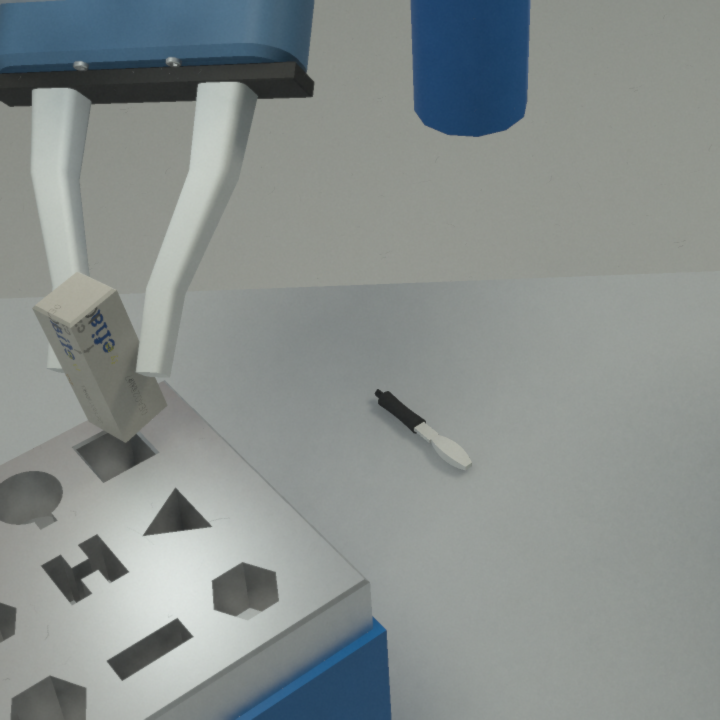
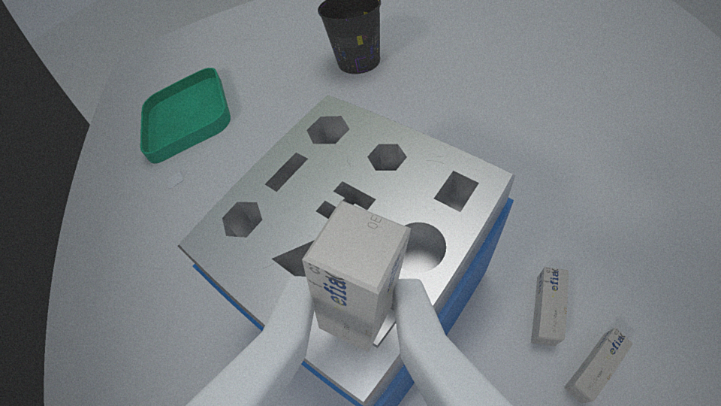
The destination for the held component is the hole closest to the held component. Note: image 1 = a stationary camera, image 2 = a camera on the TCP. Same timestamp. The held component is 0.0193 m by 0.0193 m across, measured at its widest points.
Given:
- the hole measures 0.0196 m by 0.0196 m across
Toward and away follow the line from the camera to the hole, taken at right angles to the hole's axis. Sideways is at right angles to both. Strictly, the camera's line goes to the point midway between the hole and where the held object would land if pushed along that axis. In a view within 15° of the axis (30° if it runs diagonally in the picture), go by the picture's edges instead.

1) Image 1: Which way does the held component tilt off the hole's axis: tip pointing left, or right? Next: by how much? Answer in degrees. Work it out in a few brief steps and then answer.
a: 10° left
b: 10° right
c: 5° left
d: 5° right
Tip at (129, 415)
50 mm back along its center line: (76, 303)
If it were straight, that would be at (103, 298)
The difference has a component of 27.3 px left
At about 3.3 px/mm, that's 27.3 / 3.3 = 8.3 mm
Its back end leans asin(8.3 / 50) = 10° that way, so its tip points right
Final answer: b
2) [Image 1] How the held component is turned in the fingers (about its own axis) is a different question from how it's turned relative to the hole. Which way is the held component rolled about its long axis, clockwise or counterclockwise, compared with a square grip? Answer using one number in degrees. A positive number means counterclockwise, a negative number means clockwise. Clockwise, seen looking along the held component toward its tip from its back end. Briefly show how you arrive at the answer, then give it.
Across its tip, its midline runs from (109, 432) to (147, 398)
Square in the fingers, that would run from (119, 434) to (138, 396)
So it's rolled about 25° clockwise
Final answer: -25
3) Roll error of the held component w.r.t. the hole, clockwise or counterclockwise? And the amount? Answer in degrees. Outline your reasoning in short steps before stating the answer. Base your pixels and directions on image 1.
Across its tip, its midline runs from (109, 432) to (147, 398)
Matched to the hole, that would run from (107, 430) to (150, 401)
So it's rolled about 11° counterclockwise
Final answer: 11° counterclockwise
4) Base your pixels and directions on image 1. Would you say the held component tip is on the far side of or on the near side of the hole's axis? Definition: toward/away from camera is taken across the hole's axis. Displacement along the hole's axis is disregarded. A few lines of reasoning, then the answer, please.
Image 1: tip at (129, 415), hole at (115, 449)
Image 2: tip at (355, 318), hole at (371, 310)
Let g be the gap along the axis, d the offset away from image 1's camera, and s the offset to the right in image 1
s ≈ 6.8 mm
In image 1 it looks 10.0 mm out along the axis: 0.72 g + 0.69 d - 0.01 s = 10.0
In image 2 it looks -0.5 mm out along the axis: 0.31 g - 0.93 d - 0.21 s = -0.5
Solving: g = 11.3 mm, d = 2.8 mm
Final answer: far side
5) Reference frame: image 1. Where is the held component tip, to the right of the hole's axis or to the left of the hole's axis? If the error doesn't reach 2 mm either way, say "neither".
right
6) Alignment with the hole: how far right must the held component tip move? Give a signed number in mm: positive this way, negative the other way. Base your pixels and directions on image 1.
-6.8
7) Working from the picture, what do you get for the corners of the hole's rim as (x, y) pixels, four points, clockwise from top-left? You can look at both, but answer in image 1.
(75, 447), (125, 420), (155, 452), (104, 480)
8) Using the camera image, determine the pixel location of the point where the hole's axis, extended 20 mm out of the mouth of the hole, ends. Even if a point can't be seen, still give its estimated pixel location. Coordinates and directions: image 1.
(105, 406)
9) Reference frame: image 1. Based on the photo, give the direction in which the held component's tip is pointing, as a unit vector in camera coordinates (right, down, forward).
[0.21, 0.71, 0.67]
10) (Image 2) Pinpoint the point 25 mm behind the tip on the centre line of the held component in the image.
(356, 290)
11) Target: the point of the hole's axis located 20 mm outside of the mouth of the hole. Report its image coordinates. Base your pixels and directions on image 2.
(364, 294)
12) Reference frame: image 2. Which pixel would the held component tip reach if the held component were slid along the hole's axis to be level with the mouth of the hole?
(360, 325)
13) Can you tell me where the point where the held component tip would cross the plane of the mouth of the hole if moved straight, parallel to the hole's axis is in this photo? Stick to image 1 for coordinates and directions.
(134, 439)
